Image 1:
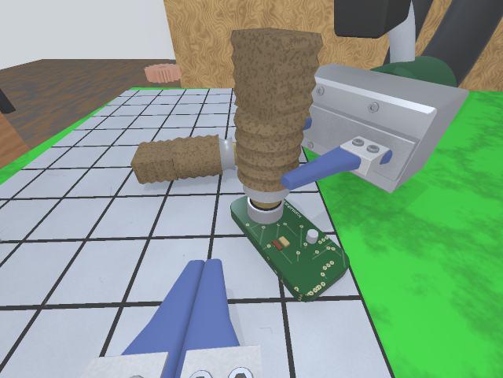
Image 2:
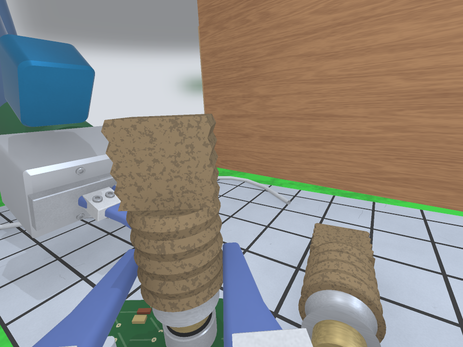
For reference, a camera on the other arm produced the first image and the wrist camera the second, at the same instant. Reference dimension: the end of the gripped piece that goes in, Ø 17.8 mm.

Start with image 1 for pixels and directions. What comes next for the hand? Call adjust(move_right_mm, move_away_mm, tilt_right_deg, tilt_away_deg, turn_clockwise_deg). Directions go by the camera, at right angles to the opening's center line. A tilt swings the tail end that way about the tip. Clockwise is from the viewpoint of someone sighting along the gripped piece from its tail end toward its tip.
adjust(-0.2, 0.0, 0, 0, 0)
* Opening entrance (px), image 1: (265, 199)
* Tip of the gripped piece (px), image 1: (265, 197)
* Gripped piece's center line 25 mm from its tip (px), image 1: (267, 161)
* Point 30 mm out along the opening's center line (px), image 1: (267, 154)
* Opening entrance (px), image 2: (189, 314)
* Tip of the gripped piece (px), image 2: (188, 312)
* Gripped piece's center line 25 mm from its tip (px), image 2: (182, 260)
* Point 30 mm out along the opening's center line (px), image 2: (181, 251)
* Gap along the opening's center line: 1 mm
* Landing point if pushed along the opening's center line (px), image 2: (189, 314)
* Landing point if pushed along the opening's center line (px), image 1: (265, 199)

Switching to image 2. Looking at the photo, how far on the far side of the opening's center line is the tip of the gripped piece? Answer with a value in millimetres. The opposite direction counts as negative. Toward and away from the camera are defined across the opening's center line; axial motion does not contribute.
0
